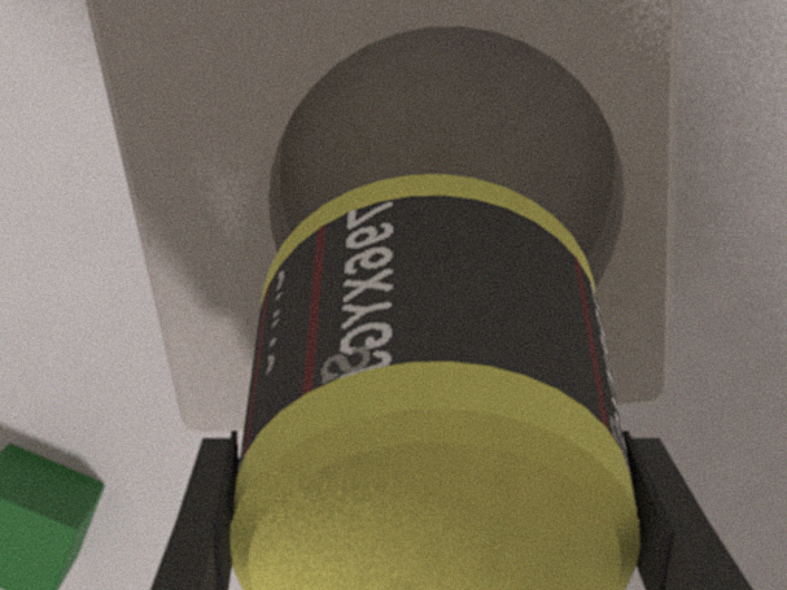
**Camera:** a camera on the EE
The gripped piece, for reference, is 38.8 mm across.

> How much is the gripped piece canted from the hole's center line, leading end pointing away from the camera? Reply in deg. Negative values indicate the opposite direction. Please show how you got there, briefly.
Leading end at (426, 309)
30 mm back along its center line: (431, 495)
If it were straight, that would be at (419, 440)
The difference has a component of 59.3 px away from the camera
At about 8.6 px/mm, that's 59.3 / 8.6 = 6.9 mm
Its tail end leans asin(6.9 / 30) = 13° that way, so its leading end points toward the camera
Answer: -13

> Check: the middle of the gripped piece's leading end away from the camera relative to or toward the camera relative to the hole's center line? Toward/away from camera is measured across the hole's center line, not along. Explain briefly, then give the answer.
Leading end at (426, 309), hole at (443, 210)
Gap along the axis ≈ 5.3 mm
Pushed straight in, it lands at (427, 290)
Its miss has a component of 80.4 px away from the camera
Scale that way ≈ 7.91 px/mm
Offset = 80.4 / 7.91 = 10.2 mm
Answer: away

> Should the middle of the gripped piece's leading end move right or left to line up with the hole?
right

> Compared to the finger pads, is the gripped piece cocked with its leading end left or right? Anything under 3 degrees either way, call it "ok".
ok

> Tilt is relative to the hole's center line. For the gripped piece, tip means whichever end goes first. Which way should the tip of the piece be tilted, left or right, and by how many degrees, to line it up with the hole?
Right, 3 degrees

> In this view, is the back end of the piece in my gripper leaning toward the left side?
No

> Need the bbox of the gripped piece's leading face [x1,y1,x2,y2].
[280, 180, 574, 416]
